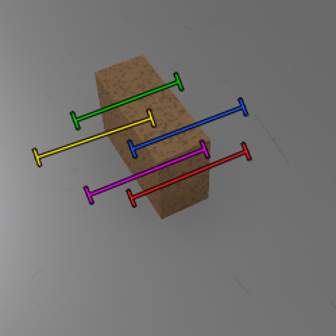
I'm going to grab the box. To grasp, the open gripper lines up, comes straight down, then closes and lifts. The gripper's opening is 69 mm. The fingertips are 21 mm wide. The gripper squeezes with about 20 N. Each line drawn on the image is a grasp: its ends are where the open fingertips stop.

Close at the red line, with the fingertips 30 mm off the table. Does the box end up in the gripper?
Yes.
